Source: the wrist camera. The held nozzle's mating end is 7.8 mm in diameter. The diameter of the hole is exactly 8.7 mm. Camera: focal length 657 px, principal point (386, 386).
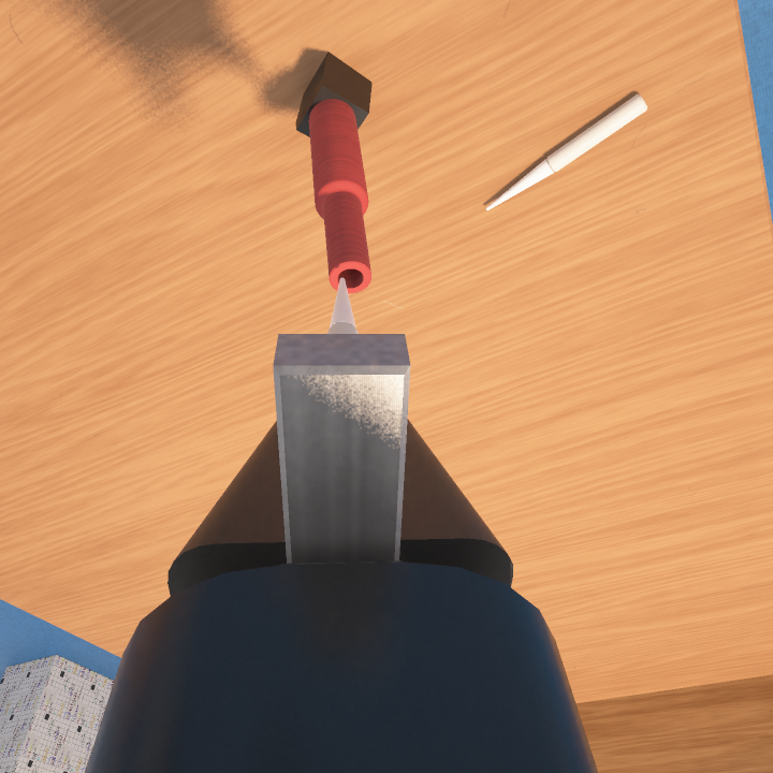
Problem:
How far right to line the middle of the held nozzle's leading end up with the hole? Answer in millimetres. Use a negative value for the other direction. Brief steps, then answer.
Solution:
Leading end at (342, 280), hole at (350, 278)
Gap along the axis ≈ 7.0 mm
Pushed straight in, it lands at (340, 265)
Its miss has a component of 8.1 px left
Scale that way ≈ 3.06 px/mm
Offset = 8.1 / 3.06 = 2.6 mm
So: 2.6
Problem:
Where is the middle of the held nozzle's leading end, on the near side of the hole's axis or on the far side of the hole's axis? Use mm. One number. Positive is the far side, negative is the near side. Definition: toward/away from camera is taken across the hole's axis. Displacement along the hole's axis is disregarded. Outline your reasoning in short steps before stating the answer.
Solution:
Leading end at (342, 280), hole at (350, 278)
Gap along the axis ≈ 7.0 mm
Pushed straight in, it lands at (340, 265)
Its miss has a component of 14.3 px to the near side
Scale that way ≈ 2.32 px/mm
Offset = 14.3 / 2.32 = 6.2 mm
So: -6.2
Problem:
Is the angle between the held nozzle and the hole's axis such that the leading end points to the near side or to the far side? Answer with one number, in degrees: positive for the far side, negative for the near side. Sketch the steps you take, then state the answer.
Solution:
Leading end at (342, 280)
30 mm back along its center line: (342, 322)
If it were straight, that would be at (349, 350)
The difference has a component of 24.2 px to the near side
At about 2.41 px/mm, that's 24.2 / 2.41 = 10.0 mm
Its back end leans asin(10.0 / 30) = 19° that way, so its leading end points to the far side
So: 19
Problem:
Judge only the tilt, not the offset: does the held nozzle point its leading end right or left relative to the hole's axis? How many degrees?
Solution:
Right, 2°
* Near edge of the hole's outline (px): (349, 268)
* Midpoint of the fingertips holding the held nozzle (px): (342, 390)
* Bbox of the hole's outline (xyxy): [337, 268, 363, 288]
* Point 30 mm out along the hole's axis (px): (358, 345)
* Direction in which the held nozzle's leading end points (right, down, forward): [-0.06, -0.53, 0.85]
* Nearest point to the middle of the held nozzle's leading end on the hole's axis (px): (352, 293)
